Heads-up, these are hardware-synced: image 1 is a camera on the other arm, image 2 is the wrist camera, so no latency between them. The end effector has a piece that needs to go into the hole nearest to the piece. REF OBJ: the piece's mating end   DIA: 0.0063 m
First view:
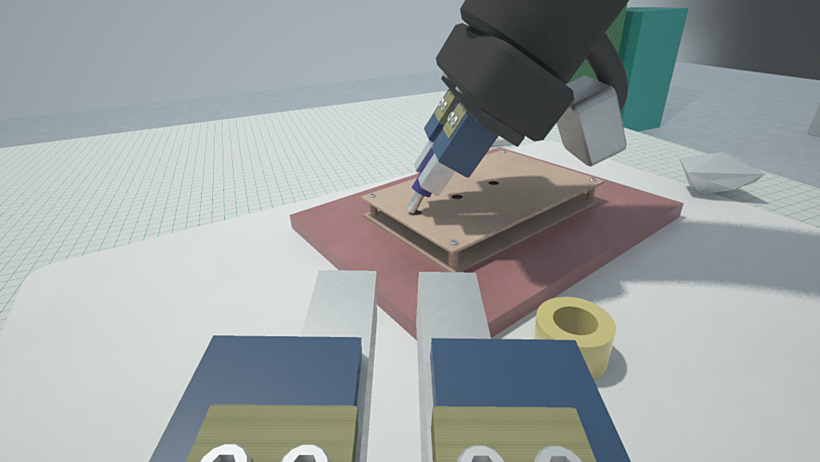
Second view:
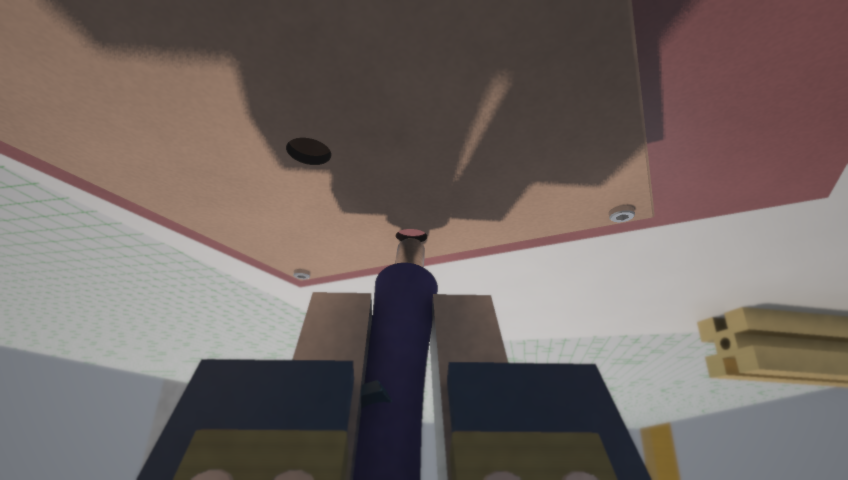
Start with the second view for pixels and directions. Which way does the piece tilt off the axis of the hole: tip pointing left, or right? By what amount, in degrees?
right, 3°

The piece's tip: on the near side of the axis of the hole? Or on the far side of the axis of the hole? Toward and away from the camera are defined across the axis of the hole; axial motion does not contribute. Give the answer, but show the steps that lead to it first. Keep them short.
The second view: tip at (411, 249), hole at (411, 236)
The first view: tip at (410, 210), hole at (416, 212)
Let g be the gap along the axis, d the offset away from the second view's camera, and s the offset to the right in the second view
s ≈ 0.1 mm
In the second view it looks 2.9 mm out along the axis: 0.9 g + 0.44 d = 2.9
In the first view it looks -3.2 mm across the axis (right is positive): -0.99 d + 0.11 s = -3.2
Solving: g = 1.6 mm, d = 3.2 mm
Answer: far side

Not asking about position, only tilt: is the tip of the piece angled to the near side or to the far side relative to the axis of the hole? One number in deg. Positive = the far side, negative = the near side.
30
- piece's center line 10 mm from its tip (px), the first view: (418, 196)
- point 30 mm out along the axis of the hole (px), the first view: (414, 165)
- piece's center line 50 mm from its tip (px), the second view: (384, 464)
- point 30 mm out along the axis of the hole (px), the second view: (405, 375)
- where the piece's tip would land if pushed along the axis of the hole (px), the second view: (411, 242)
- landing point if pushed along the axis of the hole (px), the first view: (410, 213)
